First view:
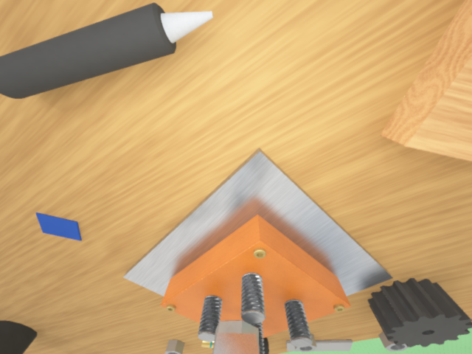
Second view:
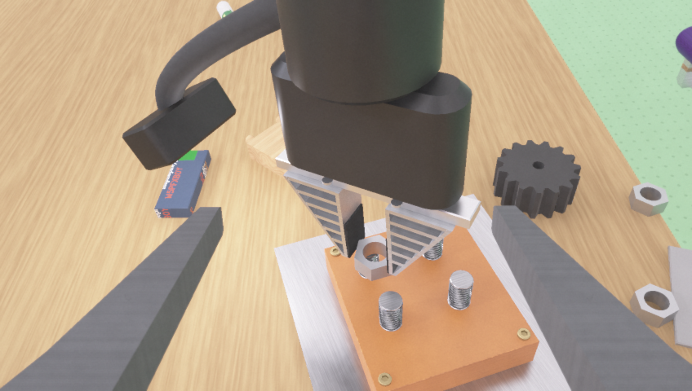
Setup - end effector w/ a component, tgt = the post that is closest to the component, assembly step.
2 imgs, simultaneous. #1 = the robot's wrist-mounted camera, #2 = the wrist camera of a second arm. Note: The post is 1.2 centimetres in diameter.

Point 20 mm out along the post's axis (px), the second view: [366, 223]

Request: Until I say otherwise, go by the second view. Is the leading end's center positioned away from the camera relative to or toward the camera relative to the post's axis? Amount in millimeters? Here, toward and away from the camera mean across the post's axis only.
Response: Toward, 11.2 mm

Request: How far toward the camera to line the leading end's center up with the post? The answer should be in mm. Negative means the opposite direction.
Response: -11.2
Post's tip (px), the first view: [253, 318]

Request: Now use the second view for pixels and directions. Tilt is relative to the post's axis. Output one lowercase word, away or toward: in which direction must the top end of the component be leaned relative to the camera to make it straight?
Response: away

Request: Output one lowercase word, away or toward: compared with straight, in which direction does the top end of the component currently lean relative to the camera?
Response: toward
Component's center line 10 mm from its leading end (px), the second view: [375, 251]
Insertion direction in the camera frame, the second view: [0.06, 0.71, 0.70]
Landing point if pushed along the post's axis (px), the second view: [375, 265]

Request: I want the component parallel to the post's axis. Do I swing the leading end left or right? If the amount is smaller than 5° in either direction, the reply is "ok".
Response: ok
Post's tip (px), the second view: [367, 248]
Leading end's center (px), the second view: [375, 263]

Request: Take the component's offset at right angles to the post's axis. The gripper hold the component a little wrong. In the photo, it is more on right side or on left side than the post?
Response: Right side

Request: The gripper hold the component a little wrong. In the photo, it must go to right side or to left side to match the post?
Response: Left side
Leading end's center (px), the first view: [236, 328]
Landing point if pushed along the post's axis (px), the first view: [236, 325]

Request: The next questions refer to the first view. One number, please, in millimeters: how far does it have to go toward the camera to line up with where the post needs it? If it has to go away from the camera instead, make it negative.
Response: +8.6 mm

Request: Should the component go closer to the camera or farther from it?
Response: Closer
